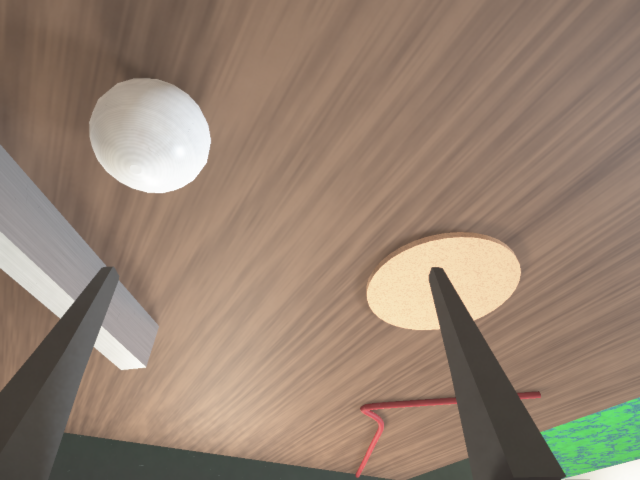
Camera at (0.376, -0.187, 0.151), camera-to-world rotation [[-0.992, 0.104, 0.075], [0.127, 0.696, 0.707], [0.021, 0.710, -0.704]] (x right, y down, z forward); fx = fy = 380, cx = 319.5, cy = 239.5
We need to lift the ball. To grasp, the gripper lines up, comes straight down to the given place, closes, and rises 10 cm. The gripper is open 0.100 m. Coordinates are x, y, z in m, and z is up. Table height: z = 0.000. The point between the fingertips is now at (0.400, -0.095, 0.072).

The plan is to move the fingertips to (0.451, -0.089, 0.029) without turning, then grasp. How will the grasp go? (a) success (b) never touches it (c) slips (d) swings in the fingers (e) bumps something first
b

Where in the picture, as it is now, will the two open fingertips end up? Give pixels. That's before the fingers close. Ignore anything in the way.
(45, 214) and (285, 215)

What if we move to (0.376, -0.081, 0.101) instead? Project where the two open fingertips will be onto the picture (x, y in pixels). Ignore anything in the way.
(186, 375) and (532, 372)

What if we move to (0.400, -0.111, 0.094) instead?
(52, 300) and (454, 299)
